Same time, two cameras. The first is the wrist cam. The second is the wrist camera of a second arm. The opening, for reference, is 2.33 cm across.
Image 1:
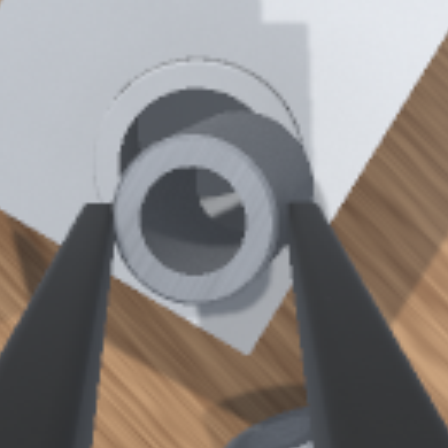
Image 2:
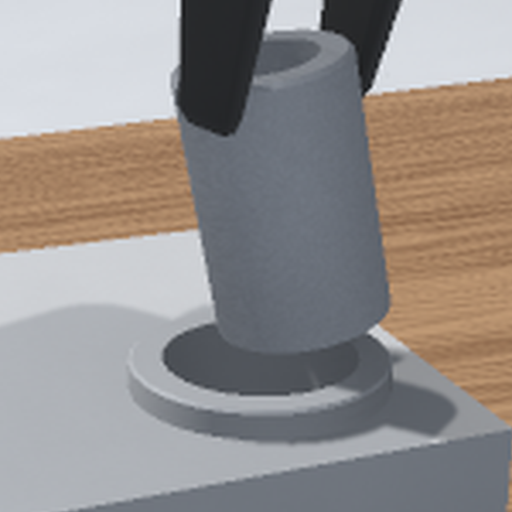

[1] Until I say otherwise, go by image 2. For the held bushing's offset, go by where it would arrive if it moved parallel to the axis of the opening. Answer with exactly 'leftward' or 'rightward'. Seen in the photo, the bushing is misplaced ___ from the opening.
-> rightward

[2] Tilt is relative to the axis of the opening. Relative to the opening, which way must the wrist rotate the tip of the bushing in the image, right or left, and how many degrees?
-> Left, 10 degrees

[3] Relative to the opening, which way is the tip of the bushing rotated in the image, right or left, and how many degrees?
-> Right, 10 degrees

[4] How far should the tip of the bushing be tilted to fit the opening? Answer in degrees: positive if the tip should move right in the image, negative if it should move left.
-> -10°

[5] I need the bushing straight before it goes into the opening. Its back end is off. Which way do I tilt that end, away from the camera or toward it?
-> Away from the camera.

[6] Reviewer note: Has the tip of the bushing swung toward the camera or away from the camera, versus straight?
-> The tip has swung 4° away from the camera.

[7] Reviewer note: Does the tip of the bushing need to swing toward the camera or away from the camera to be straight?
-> The tip needs to swing 4° toward the camera.

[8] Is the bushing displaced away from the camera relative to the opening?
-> Yes

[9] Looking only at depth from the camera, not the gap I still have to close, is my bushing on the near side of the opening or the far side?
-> It's on the far side.
